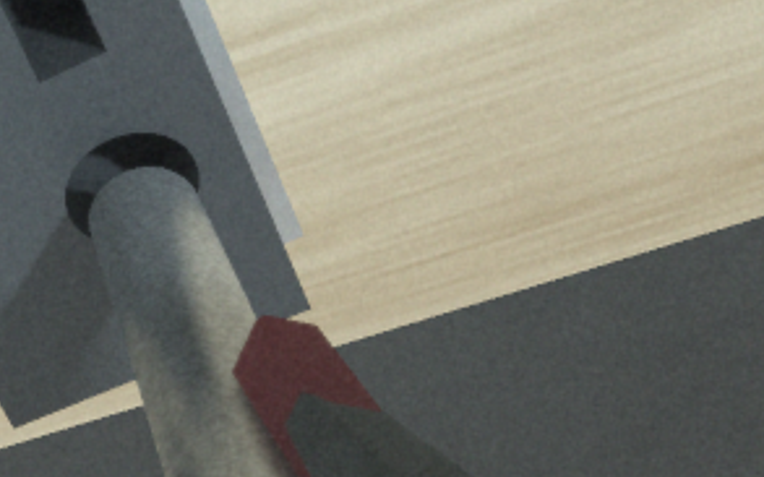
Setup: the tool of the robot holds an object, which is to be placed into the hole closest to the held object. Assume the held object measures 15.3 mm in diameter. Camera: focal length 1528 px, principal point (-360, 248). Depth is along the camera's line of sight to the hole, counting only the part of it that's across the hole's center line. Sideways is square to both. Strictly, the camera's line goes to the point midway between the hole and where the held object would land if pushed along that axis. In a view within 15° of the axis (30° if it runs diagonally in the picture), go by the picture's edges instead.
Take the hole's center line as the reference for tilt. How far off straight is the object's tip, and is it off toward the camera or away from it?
9°, away from the camera

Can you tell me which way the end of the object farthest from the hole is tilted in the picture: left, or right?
Left

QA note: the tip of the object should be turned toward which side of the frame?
Left

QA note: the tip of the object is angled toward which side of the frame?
Right
